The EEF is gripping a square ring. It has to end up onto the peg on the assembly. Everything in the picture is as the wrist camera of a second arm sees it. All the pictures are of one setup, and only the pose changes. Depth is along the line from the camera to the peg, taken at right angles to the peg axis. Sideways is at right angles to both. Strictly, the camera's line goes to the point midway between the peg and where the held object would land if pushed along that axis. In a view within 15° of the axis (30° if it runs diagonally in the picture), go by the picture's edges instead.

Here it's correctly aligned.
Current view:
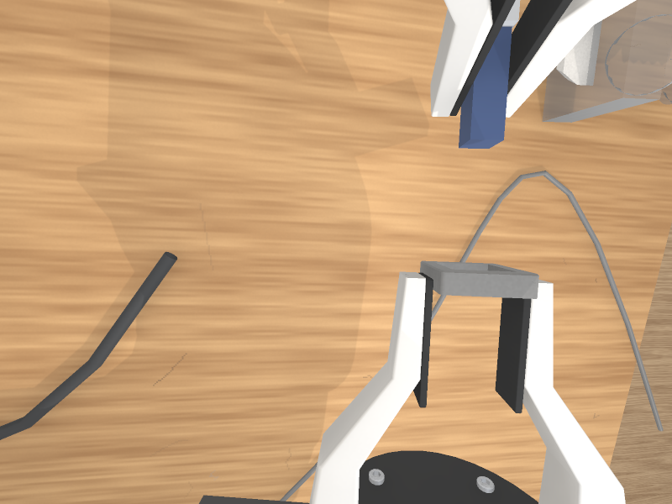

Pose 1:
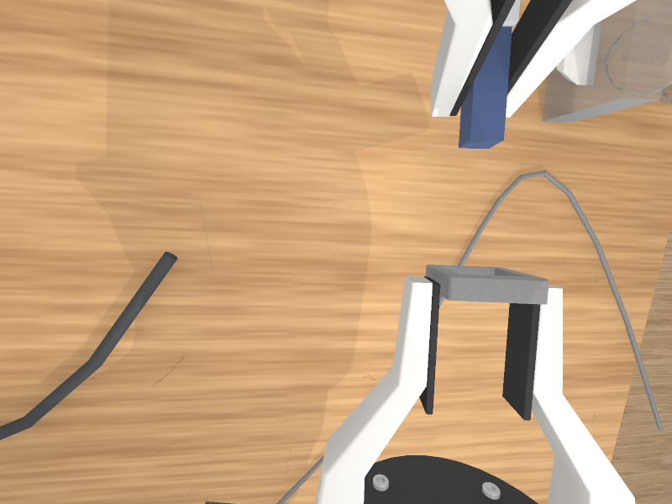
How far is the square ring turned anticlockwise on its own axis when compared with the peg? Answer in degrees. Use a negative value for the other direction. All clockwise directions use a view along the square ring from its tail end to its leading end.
0
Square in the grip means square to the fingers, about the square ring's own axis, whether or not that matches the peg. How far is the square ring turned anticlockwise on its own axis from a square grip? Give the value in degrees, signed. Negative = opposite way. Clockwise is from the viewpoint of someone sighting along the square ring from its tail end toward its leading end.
0
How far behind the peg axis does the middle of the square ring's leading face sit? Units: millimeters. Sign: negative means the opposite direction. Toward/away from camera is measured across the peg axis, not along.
-0.7
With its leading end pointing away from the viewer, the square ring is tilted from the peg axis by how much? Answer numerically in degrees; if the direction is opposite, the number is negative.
0
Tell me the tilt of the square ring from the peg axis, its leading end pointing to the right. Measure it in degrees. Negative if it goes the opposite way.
0
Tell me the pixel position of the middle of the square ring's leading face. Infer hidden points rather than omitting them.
(479, 270)
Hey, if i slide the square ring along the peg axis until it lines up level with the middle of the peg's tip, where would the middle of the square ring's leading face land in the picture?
(487, 142)

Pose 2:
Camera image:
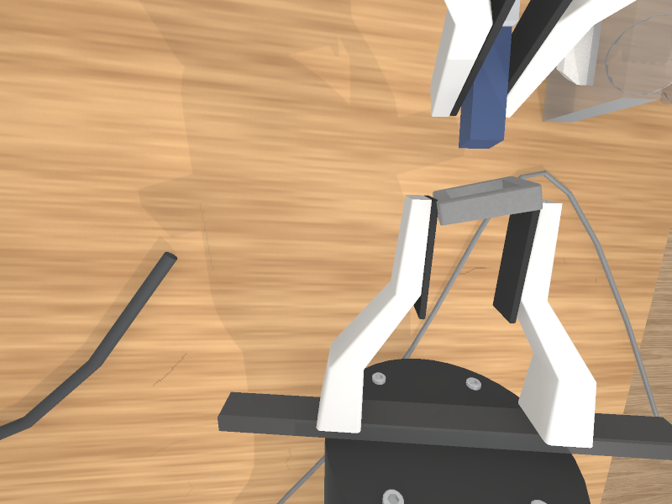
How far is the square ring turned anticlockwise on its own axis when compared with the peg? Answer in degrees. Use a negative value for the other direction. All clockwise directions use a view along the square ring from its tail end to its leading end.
12
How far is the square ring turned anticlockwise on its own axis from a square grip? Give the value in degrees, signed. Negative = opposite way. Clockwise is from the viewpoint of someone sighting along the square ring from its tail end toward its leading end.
11
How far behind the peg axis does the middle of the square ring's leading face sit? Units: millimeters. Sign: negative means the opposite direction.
1.4
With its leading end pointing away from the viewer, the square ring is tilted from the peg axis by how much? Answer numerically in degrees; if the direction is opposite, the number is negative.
-16
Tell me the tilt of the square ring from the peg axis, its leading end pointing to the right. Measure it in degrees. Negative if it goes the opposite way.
-9
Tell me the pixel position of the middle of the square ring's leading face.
(478, 188)
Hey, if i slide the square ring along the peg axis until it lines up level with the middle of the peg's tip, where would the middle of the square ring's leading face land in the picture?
(481, 145)

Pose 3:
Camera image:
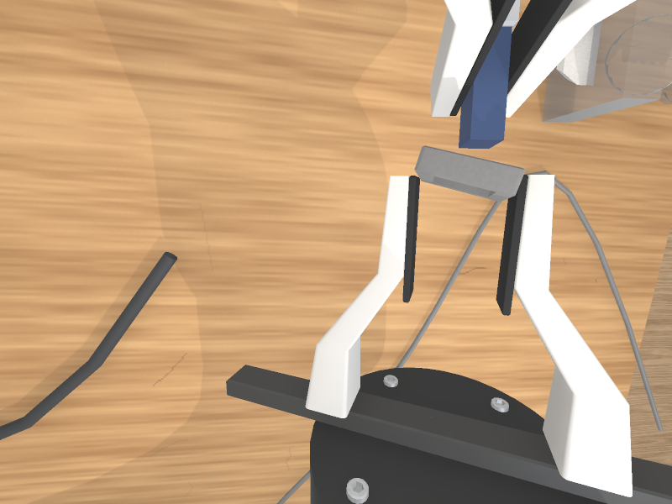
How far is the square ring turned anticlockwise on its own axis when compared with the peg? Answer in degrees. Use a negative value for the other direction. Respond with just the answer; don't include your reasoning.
17
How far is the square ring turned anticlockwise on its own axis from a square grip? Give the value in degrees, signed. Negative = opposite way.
0
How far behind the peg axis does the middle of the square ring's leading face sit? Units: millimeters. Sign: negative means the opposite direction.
-2.4
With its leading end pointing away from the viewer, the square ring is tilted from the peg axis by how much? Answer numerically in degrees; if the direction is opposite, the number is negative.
-1
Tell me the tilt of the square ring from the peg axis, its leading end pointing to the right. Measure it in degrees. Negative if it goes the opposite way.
16
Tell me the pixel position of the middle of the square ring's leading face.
(468, 165)
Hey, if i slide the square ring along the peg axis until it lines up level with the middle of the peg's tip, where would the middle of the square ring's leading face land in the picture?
(470, 142)

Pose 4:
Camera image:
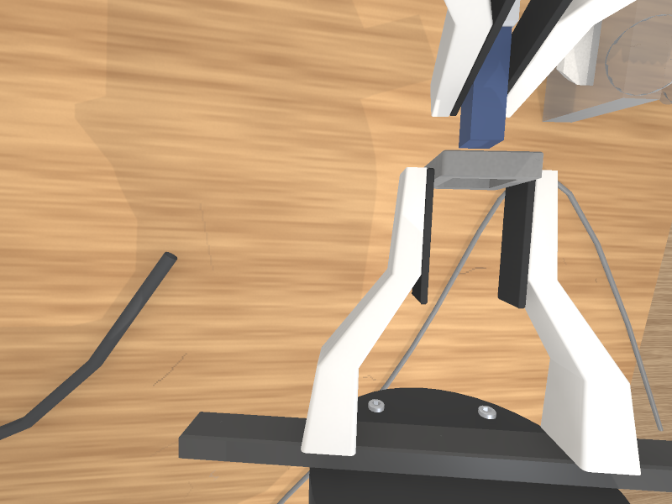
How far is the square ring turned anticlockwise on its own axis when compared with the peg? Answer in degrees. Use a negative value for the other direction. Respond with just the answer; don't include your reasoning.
0
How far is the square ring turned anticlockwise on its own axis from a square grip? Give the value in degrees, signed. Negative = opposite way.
0
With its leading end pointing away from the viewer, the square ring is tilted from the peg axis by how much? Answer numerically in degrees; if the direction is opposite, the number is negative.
0
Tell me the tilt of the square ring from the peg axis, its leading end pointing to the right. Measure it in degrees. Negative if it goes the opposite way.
0
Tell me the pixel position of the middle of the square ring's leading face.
(473, 161)
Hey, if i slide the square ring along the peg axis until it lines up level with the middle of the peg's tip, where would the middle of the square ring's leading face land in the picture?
(474, 144)
